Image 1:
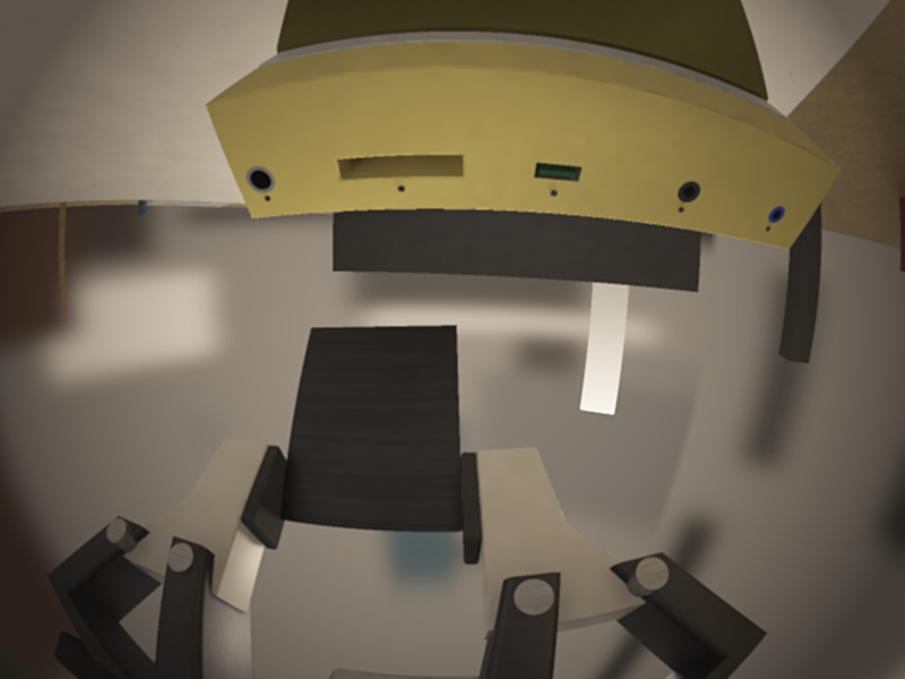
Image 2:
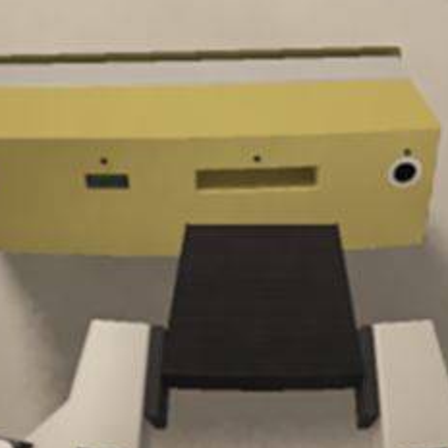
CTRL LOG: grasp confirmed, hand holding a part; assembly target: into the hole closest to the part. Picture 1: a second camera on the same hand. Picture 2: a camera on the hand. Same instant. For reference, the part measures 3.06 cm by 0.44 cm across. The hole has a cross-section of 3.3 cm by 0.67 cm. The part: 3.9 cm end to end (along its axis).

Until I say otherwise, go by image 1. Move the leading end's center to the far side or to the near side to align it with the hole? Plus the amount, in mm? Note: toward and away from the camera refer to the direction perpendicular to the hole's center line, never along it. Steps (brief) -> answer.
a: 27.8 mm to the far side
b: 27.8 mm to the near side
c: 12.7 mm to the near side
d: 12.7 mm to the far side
Image 1: leading end at (383, 331), hole at (398, 167)
Image 2: leading end at (261, 232), hole at (257, 179)
Let g be the gap along the axis, d the offset away from image 1's camera, and s the offset to the right in image 1
s ≈ 4.8 mm
In image 1 it looks 32.5 mm out along the axis: 0.53 g + 0.85 d - 0.04 s = 32.5
In image 2 it looks 10.8 mm out along the axis: 0.54 g - 0.79 d - 0.3 s = 10.8
Solving: g = 41.3 mm, d = 12.7 mm
So: c

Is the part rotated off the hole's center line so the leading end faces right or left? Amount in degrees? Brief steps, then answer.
Leading end at (383, 331)
30 mm back along its center line: (371, 478)
If it were straight, that would be at (362, 477)
The difference has a component of 8.7 px right
At about 5.81 px/mm, that's 8.7 / 5.81 = 1.5 mm
Its back end leans asin(1.5 / 30) = 3° that way, so its leading end points left
So: left, 3 deg
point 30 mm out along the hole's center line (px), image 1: (377, 244)
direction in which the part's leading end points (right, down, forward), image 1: [-0.02, -0.83, 0.56]
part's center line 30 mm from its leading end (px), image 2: (261, 341)
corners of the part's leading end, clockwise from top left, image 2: (185, 222), (338, 222), (337, 239), (186, 239)
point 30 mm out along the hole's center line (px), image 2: (263, 249)
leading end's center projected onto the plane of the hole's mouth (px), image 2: (253, 135)
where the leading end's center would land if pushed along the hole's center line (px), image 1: (406, 208)

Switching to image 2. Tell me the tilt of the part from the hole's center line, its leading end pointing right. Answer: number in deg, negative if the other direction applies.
+3

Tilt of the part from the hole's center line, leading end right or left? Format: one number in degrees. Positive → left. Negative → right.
-3
